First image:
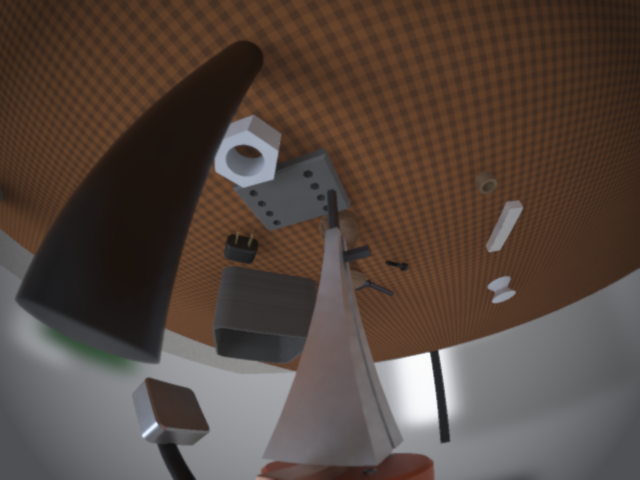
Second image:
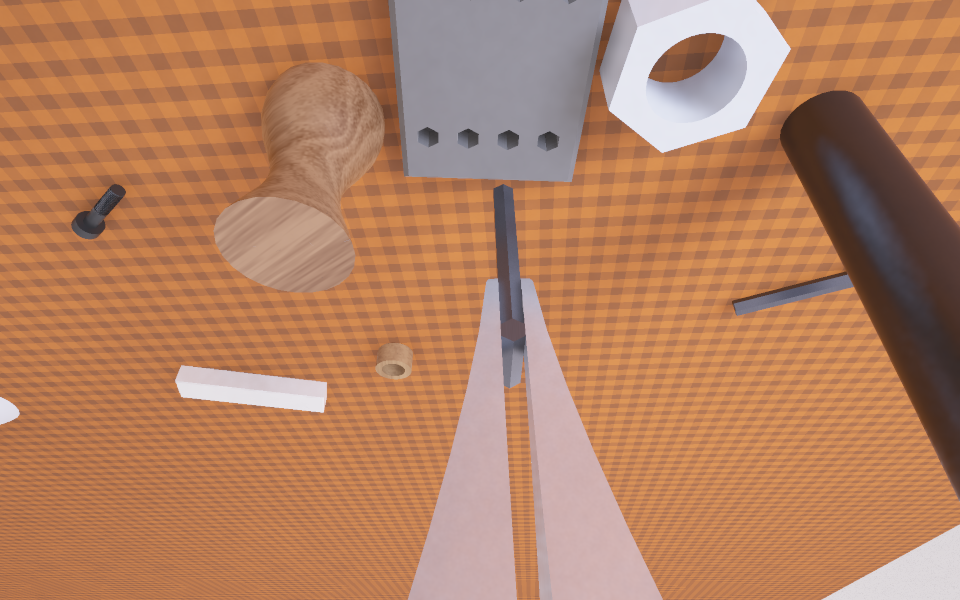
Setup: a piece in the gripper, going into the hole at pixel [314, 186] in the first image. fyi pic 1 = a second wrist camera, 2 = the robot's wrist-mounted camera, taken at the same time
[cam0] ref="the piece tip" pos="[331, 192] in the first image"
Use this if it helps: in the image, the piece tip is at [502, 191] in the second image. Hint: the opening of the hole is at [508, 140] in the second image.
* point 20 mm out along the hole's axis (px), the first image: [315, 206]
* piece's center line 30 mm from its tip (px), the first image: [333, 225]
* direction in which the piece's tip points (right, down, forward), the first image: [-0.02, -0.78, 0.62]
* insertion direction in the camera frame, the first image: [-0.02, -0.80, 0.60]
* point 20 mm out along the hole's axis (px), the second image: [509, 183]
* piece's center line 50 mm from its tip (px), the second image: [511, 323]
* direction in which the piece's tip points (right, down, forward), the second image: [-0.02, -0.78, 0.62]
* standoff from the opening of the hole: 10 mm
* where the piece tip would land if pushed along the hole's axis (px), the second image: [502, 171]
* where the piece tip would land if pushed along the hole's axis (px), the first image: [330, 182]
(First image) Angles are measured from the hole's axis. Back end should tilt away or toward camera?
away
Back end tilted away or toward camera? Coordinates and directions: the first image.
toward
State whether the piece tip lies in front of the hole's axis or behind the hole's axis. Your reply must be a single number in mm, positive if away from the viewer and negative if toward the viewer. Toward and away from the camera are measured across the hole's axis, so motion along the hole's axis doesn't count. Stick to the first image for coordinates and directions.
-3
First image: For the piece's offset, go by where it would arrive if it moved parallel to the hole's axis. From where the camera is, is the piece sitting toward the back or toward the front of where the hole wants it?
front
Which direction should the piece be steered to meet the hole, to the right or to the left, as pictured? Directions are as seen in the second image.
It should be steered to the right.
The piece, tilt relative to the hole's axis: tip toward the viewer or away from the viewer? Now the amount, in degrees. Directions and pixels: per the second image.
toward, 1 degree
